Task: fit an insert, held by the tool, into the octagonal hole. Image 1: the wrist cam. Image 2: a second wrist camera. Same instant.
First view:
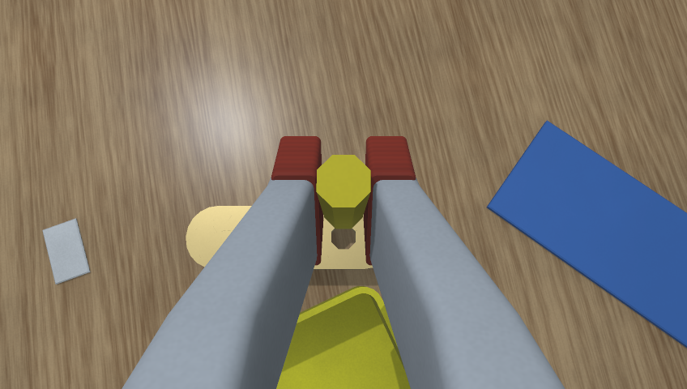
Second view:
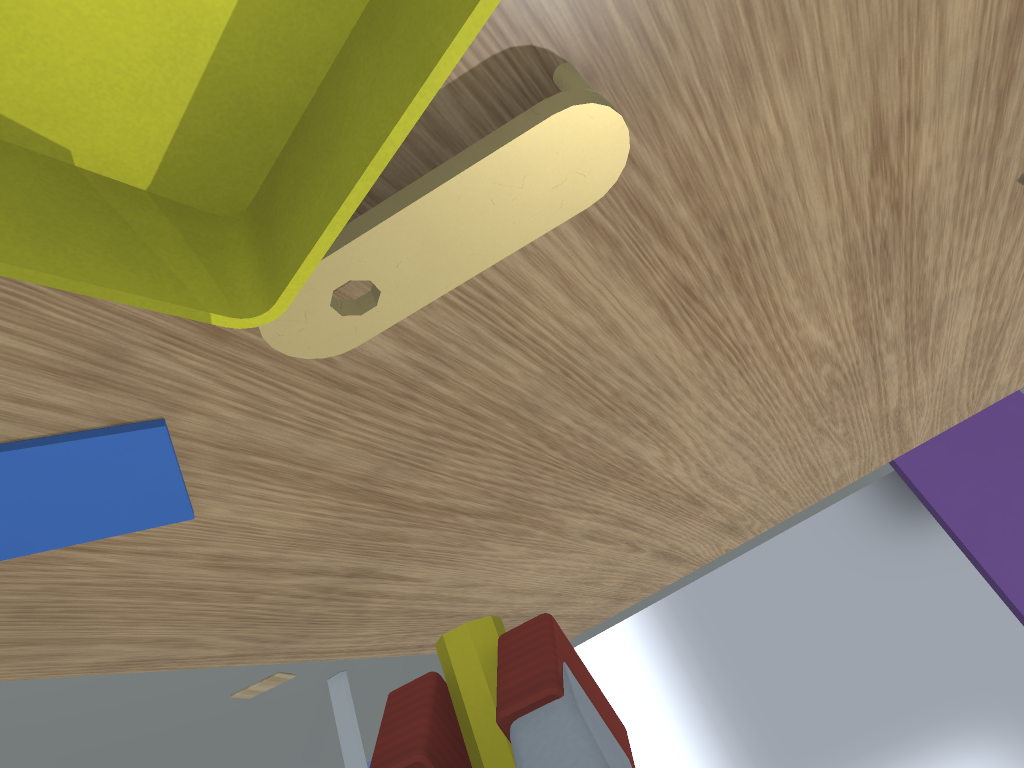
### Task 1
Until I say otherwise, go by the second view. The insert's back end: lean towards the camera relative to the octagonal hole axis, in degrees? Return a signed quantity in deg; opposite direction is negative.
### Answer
0
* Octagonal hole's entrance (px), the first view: (343, 236)
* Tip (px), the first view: (343, 209)
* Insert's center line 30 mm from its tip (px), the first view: (343, 187)
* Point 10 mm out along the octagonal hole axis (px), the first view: (343, 234)
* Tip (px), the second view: (468, 631)
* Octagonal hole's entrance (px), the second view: (355, 298)
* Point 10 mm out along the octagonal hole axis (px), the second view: (366, 330)
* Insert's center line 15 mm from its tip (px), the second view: (502, 732)
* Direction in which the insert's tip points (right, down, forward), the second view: [-0.36, -0.76, 0.53]
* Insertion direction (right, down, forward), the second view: [-0.36, -0.77, 0.53]
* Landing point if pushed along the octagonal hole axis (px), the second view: (355, 298)
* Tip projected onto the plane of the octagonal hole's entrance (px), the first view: (343, 237)

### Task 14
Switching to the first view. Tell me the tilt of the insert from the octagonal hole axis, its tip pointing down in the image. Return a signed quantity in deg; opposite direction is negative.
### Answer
0
